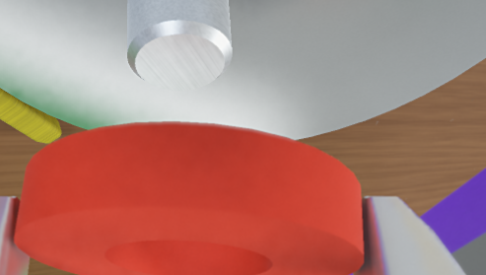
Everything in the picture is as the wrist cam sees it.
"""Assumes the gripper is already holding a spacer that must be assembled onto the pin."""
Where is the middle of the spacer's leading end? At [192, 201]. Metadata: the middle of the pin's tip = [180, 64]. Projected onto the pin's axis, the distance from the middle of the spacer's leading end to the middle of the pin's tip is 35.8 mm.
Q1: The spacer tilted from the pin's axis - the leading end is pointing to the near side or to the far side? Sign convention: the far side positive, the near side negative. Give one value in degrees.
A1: -1
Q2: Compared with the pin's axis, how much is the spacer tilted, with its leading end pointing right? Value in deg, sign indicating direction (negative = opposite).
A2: 5
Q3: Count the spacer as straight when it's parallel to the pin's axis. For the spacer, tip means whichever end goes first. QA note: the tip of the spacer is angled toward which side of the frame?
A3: Right
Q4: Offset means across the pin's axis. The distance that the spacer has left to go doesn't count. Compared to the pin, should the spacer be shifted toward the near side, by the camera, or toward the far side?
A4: Toward the far side, 1.9 mm.
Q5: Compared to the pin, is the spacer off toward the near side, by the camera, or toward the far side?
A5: Toward the near side, 1.9 mm.
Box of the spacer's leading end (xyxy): [26, 120, 360, 243]
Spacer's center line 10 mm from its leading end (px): [189, 246]
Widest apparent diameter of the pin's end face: 89 px
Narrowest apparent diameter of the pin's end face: 57 px
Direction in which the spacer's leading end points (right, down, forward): [0.06, -0.96, 0.28]
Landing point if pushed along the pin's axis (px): [186, 59]
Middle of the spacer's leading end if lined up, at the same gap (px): [184, 204]
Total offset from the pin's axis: 2.5 mm
